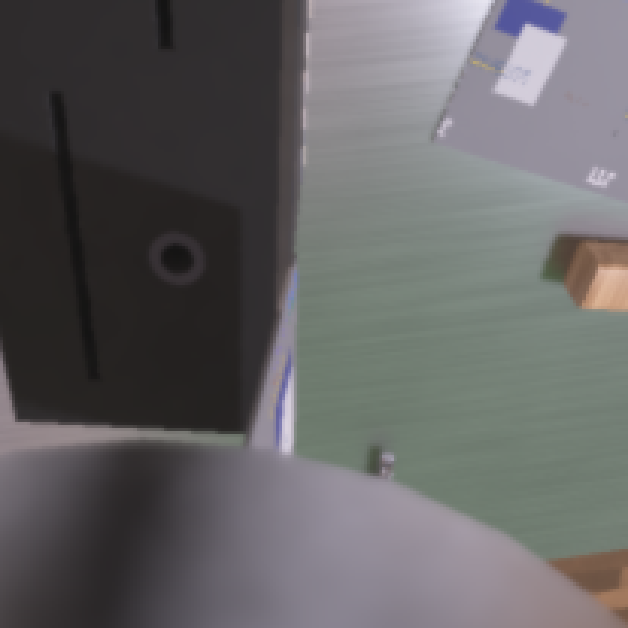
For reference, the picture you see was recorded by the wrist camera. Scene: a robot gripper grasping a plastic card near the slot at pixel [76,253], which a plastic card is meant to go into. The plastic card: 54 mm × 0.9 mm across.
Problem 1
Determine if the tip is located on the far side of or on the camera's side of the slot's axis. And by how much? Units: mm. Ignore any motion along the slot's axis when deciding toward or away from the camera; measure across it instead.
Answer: Far side, 10.3 mm
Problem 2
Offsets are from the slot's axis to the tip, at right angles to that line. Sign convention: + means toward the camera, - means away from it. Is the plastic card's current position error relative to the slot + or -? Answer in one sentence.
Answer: The error is -.
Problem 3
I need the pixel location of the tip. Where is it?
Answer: [293, 388]
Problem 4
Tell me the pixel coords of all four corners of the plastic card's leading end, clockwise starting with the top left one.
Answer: [292, 260], [297, 261], [294, 492], [289, 491]
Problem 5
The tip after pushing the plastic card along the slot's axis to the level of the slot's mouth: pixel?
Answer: [295, 359]
